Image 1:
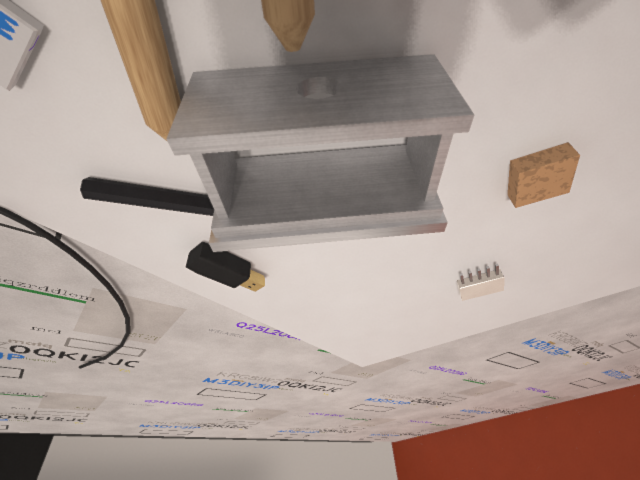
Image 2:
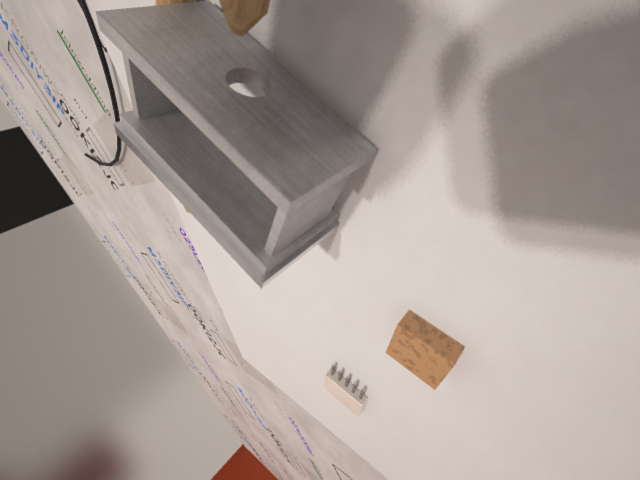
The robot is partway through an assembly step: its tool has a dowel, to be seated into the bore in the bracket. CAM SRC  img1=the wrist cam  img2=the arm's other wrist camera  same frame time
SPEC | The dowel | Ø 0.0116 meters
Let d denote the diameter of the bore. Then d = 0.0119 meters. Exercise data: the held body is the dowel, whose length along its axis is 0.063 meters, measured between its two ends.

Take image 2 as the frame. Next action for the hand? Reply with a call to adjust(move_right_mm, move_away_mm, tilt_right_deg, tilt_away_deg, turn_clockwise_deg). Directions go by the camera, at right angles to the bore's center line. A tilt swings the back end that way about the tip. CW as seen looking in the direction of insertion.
adjust(4.1, -3.7, -4, -3, 0)

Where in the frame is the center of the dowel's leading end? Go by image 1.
(293, 49)

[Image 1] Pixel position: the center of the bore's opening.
(318, 87)

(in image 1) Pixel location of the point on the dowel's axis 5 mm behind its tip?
(290, 25)

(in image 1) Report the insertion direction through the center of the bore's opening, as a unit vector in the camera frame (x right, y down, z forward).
[0.04, 0.63, 0.78]

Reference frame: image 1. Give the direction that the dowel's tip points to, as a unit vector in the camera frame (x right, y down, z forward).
[0.03, 0.70, 0.72]

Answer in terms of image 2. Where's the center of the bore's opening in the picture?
(248, 82)

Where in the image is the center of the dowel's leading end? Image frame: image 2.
(237, 32)

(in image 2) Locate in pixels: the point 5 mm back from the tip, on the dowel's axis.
(241, 10)

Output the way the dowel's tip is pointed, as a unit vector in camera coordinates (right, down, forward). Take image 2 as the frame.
[-0.39, 0.55, 0.74]

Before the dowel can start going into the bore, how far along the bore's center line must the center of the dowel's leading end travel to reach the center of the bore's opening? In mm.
9.9 mm

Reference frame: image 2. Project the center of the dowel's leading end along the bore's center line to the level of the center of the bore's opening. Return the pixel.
(233, 69)

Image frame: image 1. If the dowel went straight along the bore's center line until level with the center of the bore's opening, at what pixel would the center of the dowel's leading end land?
(297, 89)

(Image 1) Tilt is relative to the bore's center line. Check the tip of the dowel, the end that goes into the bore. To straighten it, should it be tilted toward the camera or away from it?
Away from it

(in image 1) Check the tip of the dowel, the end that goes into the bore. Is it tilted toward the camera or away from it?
Toward the camera
